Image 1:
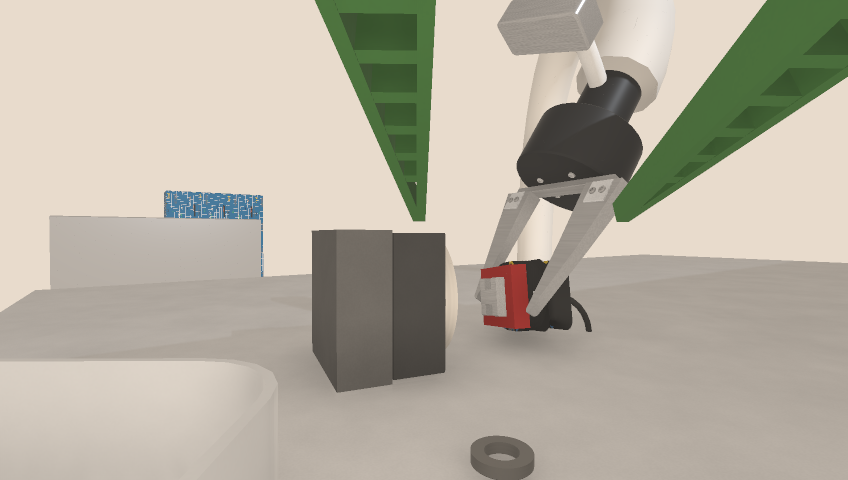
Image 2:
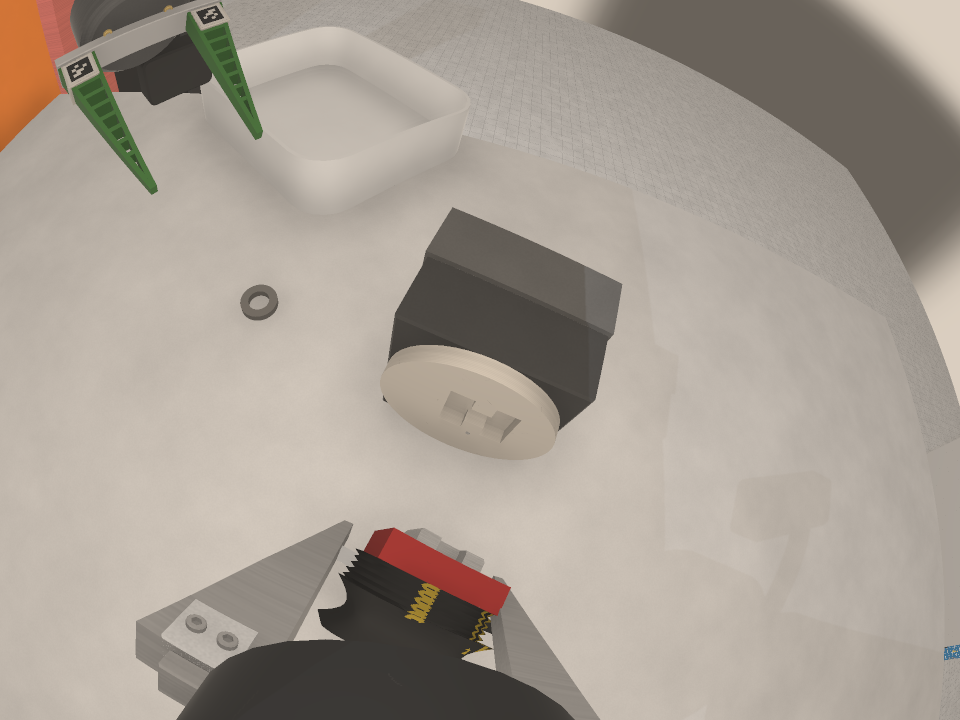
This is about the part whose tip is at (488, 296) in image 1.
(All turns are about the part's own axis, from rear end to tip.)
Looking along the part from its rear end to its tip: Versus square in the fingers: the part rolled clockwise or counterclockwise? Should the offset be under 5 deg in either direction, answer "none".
clockwise
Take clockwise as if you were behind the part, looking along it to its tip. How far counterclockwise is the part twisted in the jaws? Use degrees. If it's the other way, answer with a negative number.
-9
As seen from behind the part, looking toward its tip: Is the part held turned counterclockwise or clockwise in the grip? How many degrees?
clockwise, 9 deg
